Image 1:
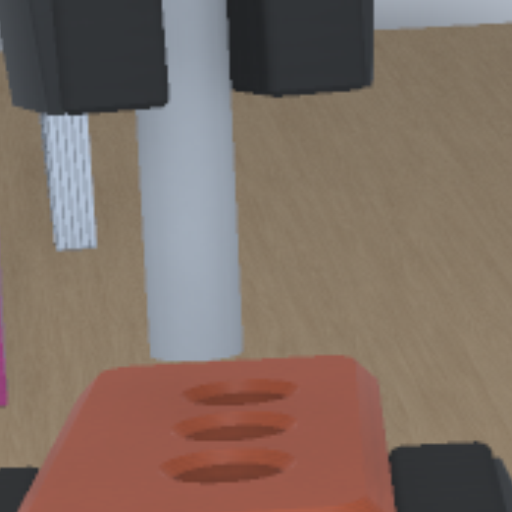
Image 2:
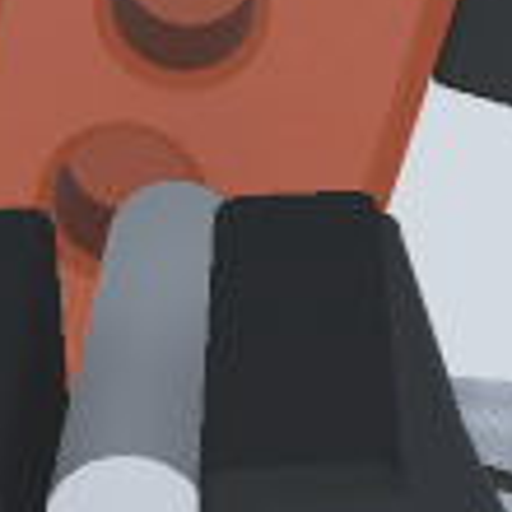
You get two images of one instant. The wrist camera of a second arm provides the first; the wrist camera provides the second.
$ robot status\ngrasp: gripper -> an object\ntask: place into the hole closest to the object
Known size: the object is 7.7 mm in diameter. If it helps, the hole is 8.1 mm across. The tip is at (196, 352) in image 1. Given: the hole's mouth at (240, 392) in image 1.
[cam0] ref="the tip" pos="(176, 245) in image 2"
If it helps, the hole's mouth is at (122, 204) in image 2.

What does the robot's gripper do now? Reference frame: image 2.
Shift the object 3.3 mm left and 0.7 mm towards the camera. Then guide it straight in.
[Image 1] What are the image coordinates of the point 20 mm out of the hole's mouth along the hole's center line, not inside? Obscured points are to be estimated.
(224, 149)
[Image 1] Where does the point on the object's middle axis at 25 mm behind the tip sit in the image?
(180, 44)
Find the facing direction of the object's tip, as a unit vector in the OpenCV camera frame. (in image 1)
[0.03, 0.98, 0.22]
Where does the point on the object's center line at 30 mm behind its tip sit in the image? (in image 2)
(138, 466)
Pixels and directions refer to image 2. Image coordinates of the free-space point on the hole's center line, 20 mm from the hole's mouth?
(100, 335)
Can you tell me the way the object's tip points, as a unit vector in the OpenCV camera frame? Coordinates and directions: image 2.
[-0.02, -0.32, 0.95]
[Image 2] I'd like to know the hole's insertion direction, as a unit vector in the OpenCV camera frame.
[-0.04, -0.32, 0.95]
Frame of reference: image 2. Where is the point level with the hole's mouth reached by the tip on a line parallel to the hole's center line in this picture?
(178, 223)
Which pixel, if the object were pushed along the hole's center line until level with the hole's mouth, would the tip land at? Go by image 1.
(199, 393)
